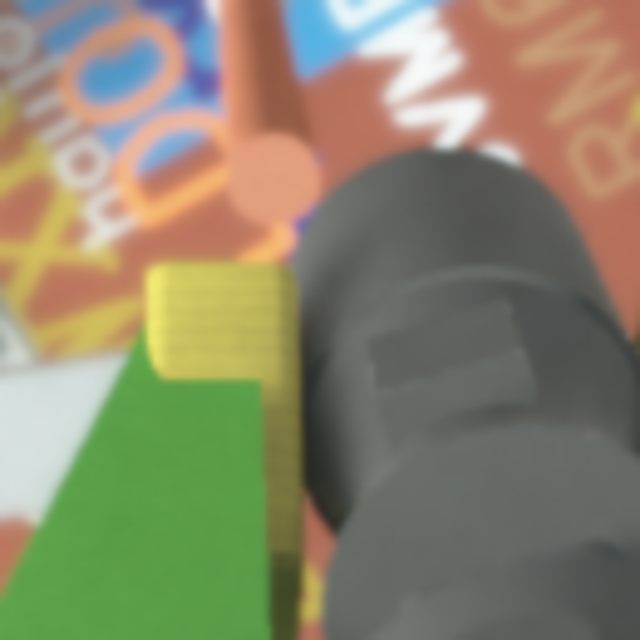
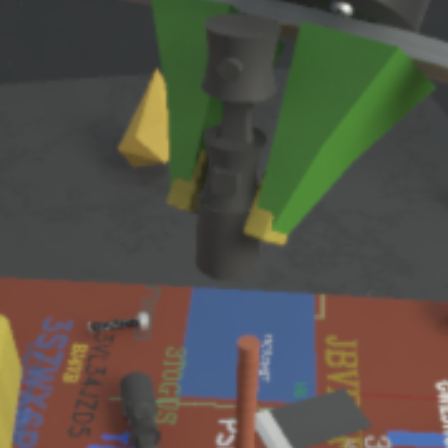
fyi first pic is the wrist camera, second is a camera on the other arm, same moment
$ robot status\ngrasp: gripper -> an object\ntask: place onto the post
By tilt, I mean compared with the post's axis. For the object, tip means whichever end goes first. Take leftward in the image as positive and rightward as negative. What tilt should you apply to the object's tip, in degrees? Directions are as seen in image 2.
-2°
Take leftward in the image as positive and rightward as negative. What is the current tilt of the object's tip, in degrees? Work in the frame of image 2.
2°
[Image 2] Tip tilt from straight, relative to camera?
2° toward the camera.
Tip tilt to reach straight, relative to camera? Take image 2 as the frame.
2° away from the camera.
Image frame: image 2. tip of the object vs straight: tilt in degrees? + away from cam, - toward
-2°
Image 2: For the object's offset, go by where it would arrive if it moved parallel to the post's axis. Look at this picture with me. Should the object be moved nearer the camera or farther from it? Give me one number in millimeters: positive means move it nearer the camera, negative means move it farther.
+5 mm
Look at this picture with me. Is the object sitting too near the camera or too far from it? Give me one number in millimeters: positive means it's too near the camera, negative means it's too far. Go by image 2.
-5 mm
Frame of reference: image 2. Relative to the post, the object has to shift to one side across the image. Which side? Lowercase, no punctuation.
right
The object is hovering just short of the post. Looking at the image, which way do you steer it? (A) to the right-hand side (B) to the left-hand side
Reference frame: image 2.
A
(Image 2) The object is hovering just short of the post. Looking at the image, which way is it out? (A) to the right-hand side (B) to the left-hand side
B
